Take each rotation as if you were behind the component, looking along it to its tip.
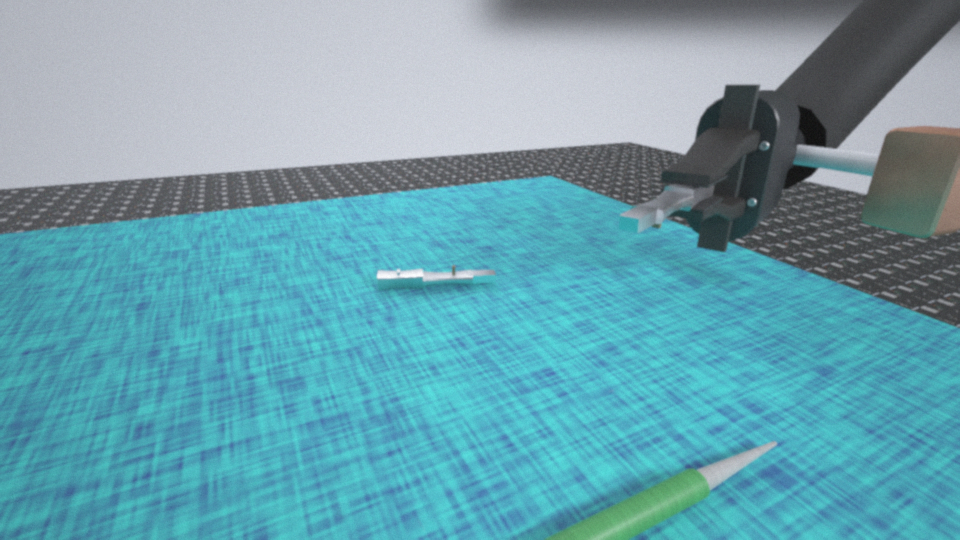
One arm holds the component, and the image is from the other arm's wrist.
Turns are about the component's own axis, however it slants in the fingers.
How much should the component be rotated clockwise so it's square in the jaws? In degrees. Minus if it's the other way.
0
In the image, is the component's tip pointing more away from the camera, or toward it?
Toward
